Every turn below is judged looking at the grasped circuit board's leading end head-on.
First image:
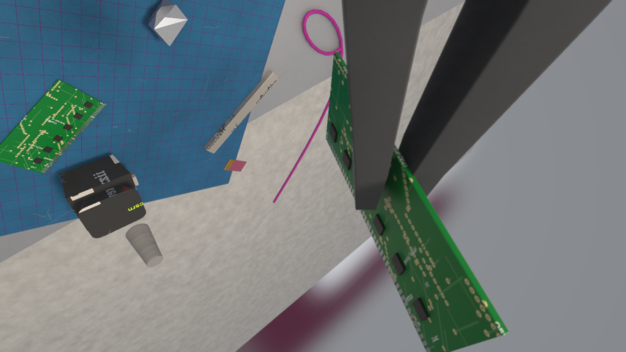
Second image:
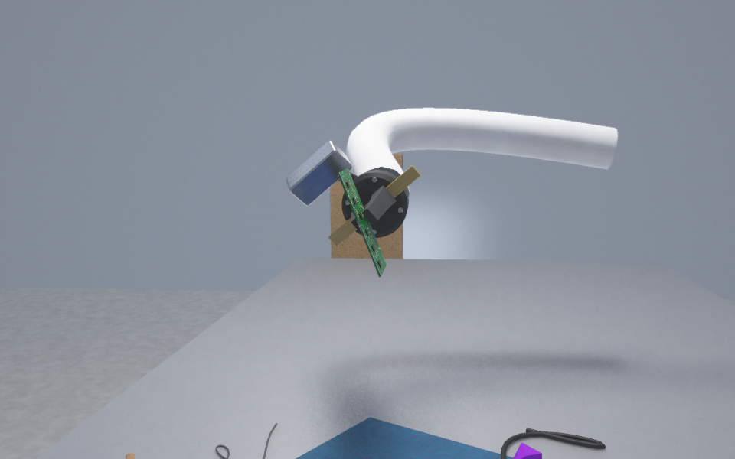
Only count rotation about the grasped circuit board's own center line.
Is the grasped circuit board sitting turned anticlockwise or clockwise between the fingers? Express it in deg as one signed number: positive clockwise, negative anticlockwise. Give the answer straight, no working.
19.1

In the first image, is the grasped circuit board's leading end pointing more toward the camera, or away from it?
Away
